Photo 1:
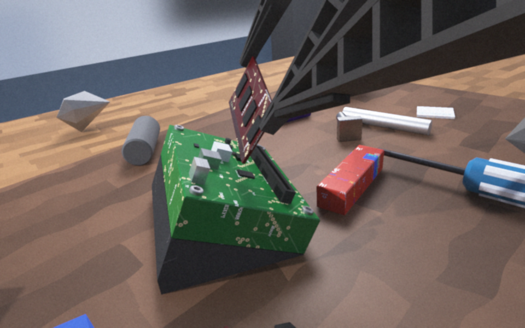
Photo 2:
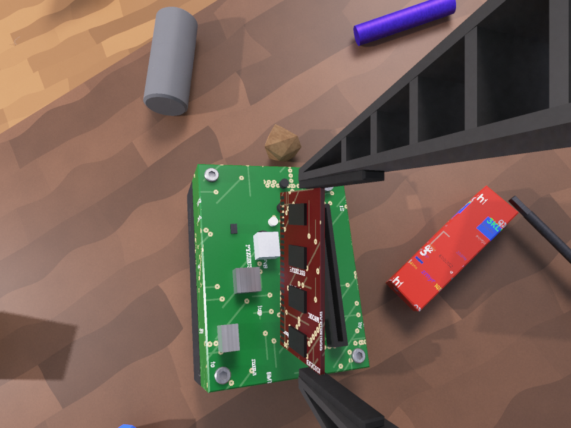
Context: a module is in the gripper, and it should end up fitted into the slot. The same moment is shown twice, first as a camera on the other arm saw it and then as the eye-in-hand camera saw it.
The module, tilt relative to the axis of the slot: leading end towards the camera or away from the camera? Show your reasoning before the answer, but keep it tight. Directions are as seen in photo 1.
If it were straight, the module would be seen about 75° from end-on
It's seen about 62° from end-on
Its rear end leans 75 - 62 = 13° towards the camera, so its leading end points away from the camera
Answer: Away
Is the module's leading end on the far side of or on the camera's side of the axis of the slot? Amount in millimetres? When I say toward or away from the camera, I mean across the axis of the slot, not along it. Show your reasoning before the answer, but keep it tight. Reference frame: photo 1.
Photo 1: leading end at [235, 130], slot at [271, 165]
Photo 2: leading end at [282, 268], slot at [331, 271]
Let g be the gap along the axis, d the offset away from photo 1's camera, and s the offset to the right in photo 1
s ≈ -25.4 mm
In photo 1 it looks 10.2 mm out along the axis: 0.95 g + 0.31 d + 0.02 s = 10.2
In photo 2 it looks -6.7 mm across the axis (down is positive): -0.81 d + 0.58 s = -6.7
Solving: g = 14.5 mm, d = -9.9 mm
Answer: Camera's side, 9.9 mm
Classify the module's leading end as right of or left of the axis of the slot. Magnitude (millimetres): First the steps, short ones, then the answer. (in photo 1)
Leading end at [235, 130], slot at [271, 165]
Gap along the axis ≈ 14.6 mm
Pushed straight in, it lands at [226, 154]
Its miss has a component of 45.6 px left
Scale that way ≈ 1.8 px/mm
Offset = 45.6 / 1.8 = 25.3 mm
Answer: Left, 25.3 mm
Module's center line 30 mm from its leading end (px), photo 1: [262, 82]
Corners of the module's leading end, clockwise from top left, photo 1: [228, 102], [230, 103], [244, 163], [241, 162]
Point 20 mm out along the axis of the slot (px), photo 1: [284, 133]
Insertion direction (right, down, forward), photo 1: [-0.35, 0.88, 0.32]
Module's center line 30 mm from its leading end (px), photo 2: [320, 280]
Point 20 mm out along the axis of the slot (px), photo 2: [354, 264]
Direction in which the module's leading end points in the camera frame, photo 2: [-0.40, 0.00, 0.92]
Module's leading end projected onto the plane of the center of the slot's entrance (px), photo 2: [270, 273]
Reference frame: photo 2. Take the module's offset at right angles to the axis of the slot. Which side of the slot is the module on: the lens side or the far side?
the lens side
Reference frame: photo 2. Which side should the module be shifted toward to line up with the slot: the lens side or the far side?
the far side
